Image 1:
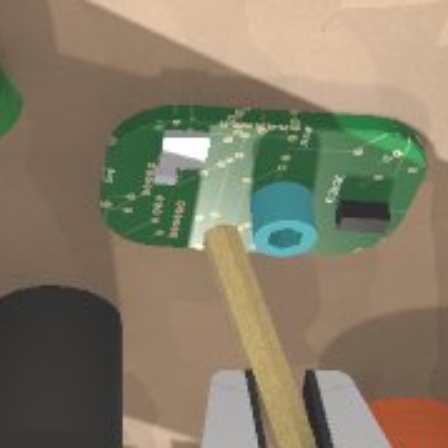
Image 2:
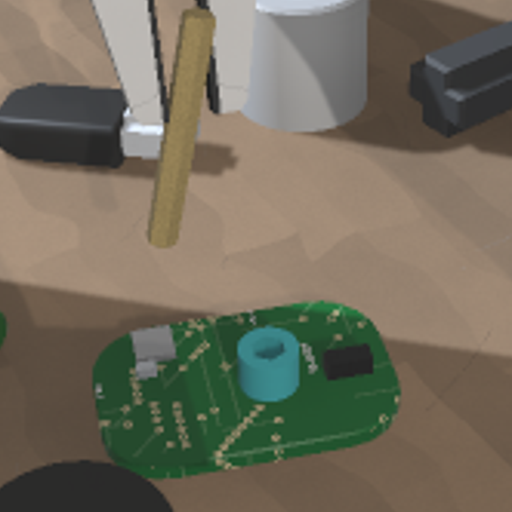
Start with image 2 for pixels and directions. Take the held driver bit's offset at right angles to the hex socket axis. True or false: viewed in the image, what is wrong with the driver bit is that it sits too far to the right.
False
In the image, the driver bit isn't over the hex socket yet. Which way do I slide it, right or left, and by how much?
Right, 16.9 mm
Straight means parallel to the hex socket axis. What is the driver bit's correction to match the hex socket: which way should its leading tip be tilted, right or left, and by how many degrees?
Right, 12.7 degrees
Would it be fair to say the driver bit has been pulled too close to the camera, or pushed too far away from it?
pushed
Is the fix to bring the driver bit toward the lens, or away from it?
Toward the lens, 15.7 mm.
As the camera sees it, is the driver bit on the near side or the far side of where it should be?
the far side
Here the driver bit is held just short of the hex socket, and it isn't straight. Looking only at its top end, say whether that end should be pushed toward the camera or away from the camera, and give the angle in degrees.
Toward the camera, 4.4°
